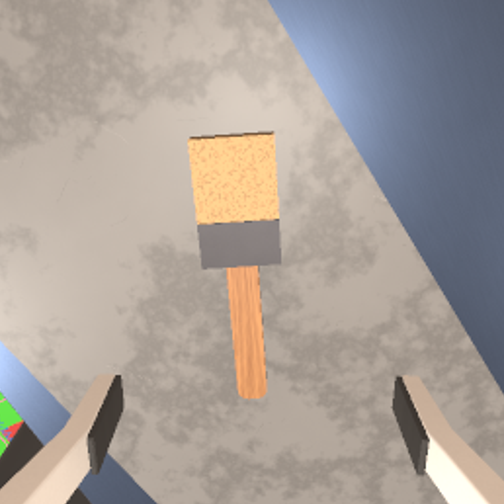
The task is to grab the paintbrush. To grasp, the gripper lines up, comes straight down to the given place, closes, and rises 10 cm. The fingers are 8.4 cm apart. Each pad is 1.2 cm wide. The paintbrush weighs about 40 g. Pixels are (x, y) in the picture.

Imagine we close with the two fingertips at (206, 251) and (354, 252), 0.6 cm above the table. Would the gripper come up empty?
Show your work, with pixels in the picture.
Way in: a finger hits the paintbrush at (203, 245).
Answer: Yes.
